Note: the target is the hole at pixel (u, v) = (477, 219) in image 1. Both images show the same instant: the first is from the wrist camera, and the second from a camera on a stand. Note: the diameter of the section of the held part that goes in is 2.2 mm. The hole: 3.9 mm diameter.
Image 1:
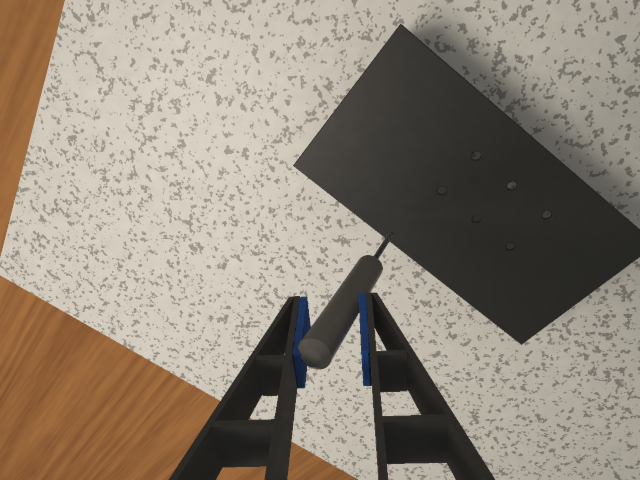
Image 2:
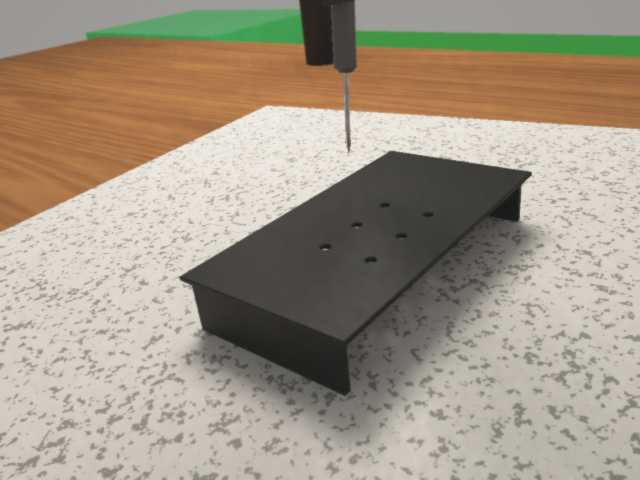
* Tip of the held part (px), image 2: (348, 153)
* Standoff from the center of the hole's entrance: 17.0 mm
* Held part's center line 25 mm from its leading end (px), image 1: (377, 255)
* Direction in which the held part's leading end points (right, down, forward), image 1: [0.35, -0.37, 0.86]
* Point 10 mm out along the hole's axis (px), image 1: (479, 228)
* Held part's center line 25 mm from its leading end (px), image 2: (346, 94)
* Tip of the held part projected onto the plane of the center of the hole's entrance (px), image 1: (394, 216)
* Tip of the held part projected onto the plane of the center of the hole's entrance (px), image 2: (351, 189)
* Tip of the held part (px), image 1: (392, 231)
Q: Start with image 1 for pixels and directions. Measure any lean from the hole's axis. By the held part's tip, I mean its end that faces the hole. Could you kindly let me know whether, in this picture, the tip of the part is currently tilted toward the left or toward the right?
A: The tip is tilted toward the right.
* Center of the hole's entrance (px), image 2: (356, 224)
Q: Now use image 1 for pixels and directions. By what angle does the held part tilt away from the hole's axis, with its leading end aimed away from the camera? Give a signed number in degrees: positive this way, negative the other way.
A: 4
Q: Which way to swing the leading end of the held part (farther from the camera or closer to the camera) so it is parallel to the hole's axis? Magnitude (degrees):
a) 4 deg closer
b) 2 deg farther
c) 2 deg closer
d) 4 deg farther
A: a
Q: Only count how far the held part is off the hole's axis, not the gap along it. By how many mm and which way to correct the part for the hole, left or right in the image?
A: 35.9 mm right
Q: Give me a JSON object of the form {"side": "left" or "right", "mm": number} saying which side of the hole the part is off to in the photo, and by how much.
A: {"side": "left", "mm": 35.9}
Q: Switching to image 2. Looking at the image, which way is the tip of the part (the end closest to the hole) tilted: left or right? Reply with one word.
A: left
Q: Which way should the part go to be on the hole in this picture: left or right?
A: right
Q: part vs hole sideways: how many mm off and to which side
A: 1.0 mm, left
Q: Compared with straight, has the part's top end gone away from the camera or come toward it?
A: Away
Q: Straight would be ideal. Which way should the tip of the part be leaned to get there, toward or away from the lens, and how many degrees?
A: Away from the lens, 10°
